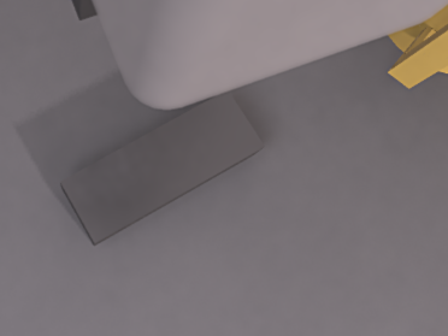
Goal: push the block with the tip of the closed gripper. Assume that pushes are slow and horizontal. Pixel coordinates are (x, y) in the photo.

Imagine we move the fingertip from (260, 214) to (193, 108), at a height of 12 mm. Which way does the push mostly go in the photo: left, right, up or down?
up

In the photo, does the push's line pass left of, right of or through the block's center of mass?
Right of it

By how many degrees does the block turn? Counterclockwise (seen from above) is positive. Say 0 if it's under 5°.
46
